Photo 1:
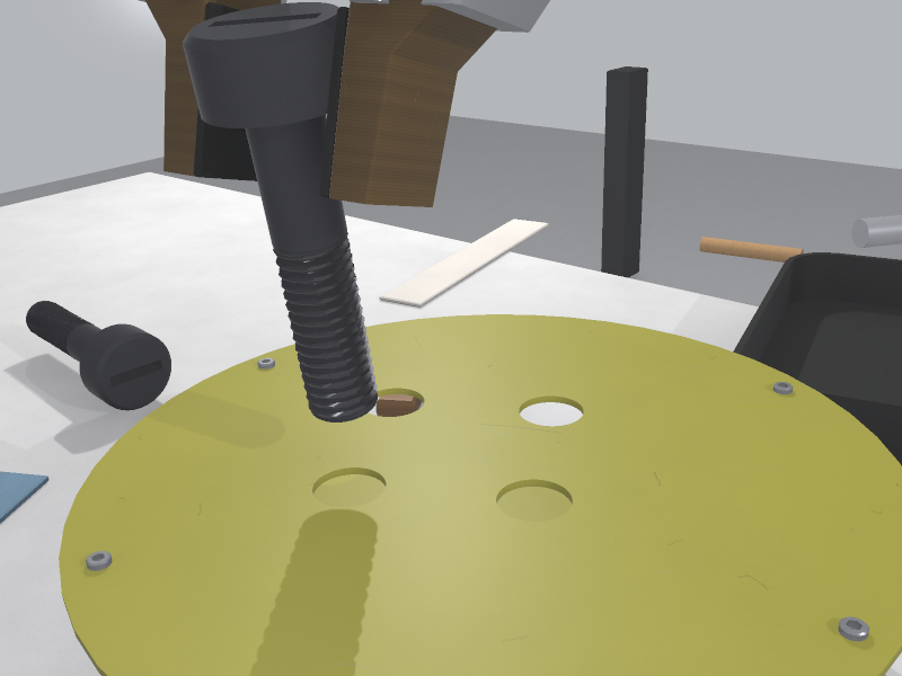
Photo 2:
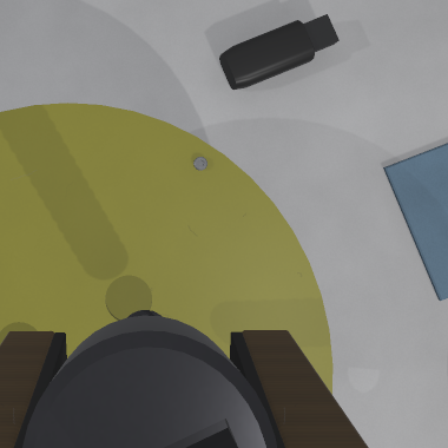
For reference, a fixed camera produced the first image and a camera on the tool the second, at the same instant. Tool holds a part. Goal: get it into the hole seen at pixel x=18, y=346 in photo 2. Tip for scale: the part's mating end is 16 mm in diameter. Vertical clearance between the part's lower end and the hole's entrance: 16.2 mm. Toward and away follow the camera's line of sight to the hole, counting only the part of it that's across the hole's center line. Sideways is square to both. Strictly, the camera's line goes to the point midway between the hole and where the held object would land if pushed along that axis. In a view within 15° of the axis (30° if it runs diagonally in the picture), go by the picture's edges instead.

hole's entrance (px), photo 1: (534, 499)
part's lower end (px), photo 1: (344, 403)
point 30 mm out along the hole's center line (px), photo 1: (534, 374)
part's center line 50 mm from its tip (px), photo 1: (301, 197)
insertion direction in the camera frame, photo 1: [0.04, 0.92, 0.40]
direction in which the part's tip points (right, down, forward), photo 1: [0.11, 0.86, 0.50]
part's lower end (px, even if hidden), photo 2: (144, 335)
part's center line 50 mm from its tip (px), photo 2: (146, 384)
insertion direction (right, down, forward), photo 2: [0.00, 0.07, 1.00]
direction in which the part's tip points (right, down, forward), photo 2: [0.00, 0.21, 0.98]
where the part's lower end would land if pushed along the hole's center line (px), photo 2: (144, 319)
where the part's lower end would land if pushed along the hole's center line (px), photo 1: (350, 465)

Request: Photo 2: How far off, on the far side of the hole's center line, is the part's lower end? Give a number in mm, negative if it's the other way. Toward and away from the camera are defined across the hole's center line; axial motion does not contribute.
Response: -25

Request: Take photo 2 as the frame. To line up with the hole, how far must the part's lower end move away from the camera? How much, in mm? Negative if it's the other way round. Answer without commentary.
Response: 25

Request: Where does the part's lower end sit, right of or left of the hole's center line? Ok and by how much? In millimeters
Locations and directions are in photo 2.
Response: right, 37 mm

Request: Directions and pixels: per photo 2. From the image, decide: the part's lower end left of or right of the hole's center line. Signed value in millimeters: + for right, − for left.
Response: 37

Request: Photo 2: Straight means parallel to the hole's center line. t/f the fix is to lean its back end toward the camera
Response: false

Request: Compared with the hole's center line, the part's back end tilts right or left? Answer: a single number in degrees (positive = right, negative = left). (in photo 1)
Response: -5
